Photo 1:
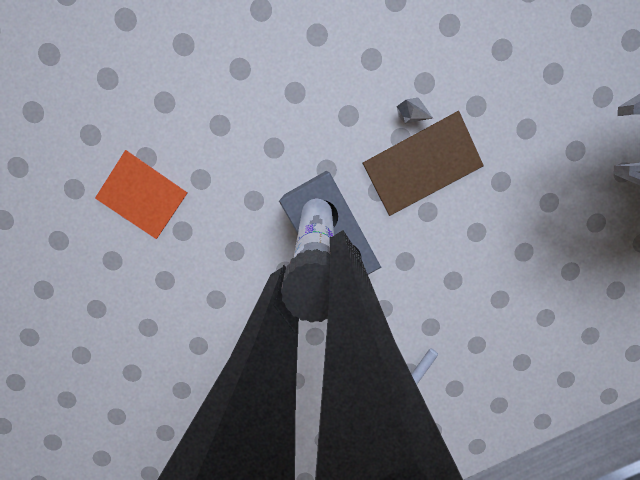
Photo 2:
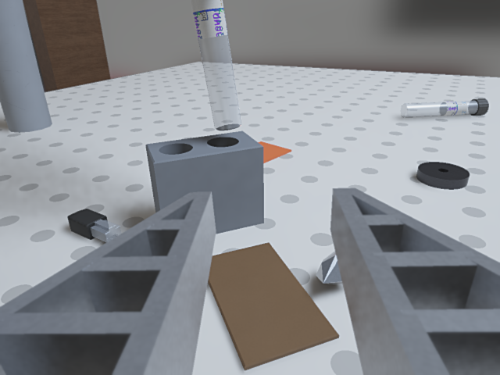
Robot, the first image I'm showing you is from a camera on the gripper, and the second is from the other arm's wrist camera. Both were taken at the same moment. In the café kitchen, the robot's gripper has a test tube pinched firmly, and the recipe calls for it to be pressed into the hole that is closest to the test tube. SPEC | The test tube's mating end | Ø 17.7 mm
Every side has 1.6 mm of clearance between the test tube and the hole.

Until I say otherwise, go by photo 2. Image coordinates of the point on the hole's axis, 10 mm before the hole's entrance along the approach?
[222, 126]

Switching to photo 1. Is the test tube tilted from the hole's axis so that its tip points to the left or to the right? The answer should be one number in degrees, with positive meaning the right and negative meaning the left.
1.6

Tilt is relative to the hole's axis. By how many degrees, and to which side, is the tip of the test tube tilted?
1.6° to the right

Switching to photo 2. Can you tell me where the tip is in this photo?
[228, 127]

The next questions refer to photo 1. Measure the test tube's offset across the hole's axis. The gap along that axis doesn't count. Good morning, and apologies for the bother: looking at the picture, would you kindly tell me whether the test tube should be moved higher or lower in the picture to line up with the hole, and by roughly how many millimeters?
Lower, by 3.5 mm

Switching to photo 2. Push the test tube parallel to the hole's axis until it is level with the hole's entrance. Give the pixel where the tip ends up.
[229, 140]

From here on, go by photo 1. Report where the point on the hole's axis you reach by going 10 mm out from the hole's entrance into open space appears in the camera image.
[321, 218]

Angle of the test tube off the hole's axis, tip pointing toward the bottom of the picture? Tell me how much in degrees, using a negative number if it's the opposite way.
-7.4

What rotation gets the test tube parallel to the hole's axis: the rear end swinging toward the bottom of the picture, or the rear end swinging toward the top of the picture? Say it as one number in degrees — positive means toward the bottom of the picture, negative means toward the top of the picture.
-7.4

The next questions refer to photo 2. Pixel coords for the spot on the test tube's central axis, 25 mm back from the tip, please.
[221, 87]

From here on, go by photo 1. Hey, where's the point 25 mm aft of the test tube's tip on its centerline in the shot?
[316, 224]

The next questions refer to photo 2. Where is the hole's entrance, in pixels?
[223, 141]

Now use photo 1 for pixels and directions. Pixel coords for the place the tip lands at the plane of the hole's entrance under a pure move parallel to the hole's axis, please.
[316, 211]

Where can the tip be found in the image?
[316, 212]

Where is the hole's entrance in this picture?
[321, 216]

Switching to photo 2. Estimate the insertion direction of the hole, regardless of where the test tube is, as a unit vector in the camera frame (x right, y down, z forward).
[0.02, 0.90, 0.43]

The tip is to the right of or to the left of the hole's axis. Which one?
right

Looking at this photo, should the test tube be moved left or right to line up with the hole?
It should be moved left.
